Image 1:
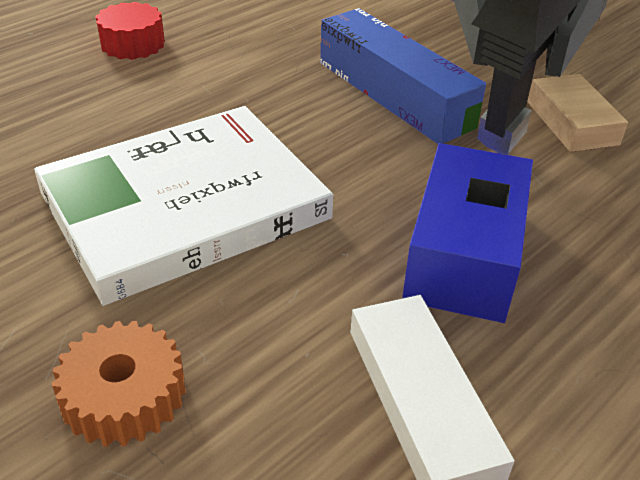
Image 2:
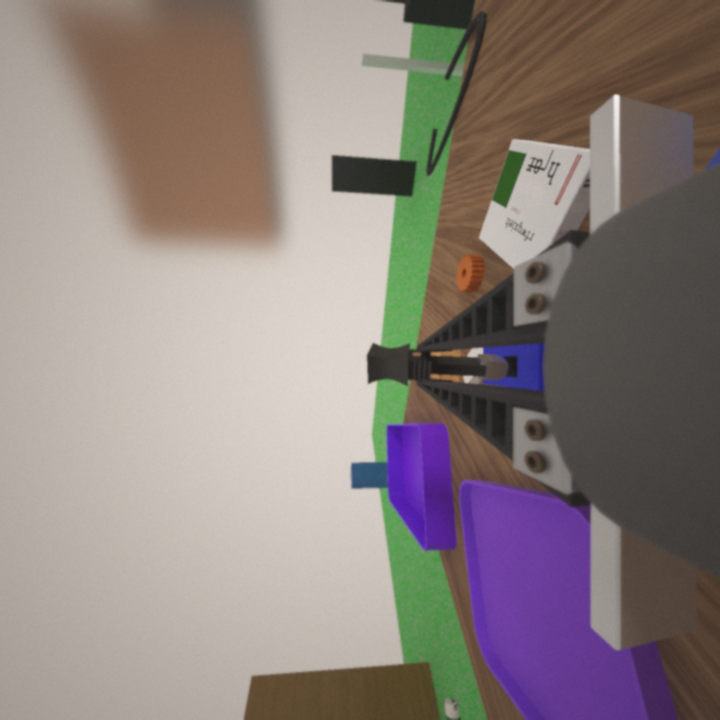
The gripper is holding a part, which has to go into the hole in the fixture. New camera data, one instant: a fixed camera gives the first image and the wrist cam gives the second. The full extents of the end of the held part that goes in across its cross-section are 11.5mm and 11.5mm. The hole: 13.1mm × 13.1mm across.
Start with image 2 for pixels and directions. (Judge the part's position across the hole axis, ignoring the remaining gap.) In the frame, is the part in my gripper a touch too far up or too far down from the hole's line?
down

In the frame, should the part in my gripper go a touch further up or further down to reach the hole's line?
up

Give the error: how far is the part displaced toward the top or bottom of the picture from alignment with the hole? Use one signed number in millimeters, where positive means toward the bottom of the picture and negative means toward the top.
+1 mm

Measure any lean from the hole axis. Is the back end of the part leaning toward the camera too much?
No

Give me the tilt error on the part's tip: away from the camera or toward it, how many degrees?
Toward the camera, 16°

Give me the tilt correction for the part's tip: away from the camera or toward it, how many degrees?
Away from the camera, 16°

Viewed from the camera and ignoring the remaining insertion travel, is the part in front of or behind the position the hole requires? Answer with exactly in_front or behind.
in_front

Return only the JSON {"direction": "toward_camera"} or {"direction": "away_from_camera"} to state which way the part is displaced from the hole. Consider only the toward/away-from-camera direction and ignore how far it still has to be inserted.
{"direction": "toward_camera"}

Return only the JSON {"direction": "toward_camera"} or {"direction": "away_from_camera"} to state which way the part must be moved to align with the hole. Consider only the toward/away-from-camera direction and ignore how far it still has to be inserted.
{"direction": "away_from_camera"}
